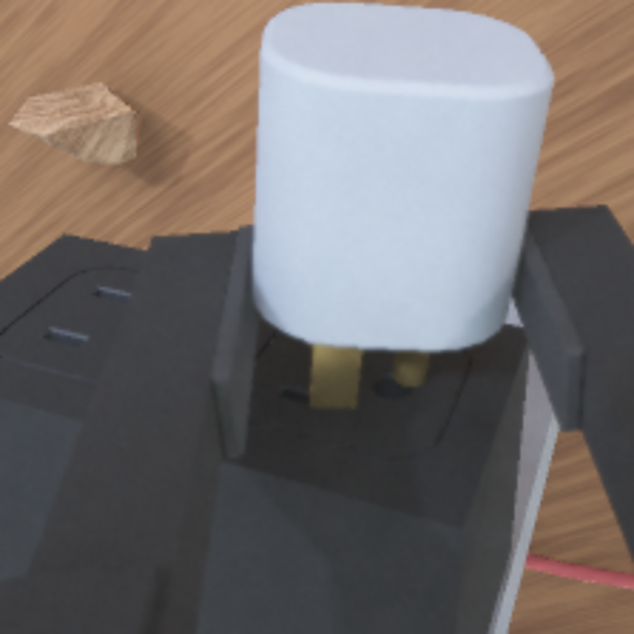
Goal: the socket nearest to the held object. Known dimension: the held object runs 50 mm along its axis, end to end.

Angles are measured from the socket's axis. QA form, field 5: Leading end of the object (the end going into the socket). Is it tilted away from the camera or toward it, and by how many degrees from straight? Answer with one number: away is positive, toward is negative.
2°

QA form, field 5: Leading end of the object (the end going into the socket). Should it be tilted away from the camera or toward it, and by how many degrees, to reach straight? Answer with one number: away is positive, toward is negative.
-2°

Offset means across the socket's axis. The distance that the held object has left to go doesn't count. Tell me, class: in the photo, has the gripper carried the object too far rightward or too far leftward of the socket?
It has carried it too far rightward.

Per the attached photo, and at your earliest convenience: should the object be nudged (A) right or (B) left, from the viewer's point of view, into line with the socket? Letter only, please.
B

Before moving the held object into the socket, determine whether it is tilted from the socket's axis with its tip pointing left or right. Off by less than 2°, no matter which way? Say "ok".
left

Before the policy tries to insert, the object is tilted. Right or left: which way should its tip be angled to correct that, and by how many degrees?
Right, 5 degrees

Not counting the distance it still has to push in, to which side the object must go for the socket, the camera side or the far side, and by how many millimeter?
To the far side, 1 mm.

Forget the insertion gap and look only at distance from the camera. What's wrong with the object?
Too close to the camera.

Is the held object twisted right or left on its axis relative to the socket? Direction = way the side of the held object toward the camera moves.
right

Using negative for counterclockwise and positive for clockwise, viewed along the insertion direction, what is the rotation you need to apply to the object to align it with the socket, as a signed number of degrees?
+23°
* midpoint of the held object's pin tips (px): (367, 376)
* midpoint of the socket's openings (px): (353, 377)
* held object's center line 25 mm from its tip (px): (385, 226)
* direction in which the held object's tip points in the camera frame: [-0.08, 0.89, 0.46]
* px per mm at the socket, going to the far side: 4.4

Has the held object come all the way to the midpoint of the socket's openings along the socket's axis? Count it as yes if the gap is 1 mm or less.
yes
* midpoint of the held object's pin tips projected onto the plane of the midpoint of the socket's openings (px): (367, 381)
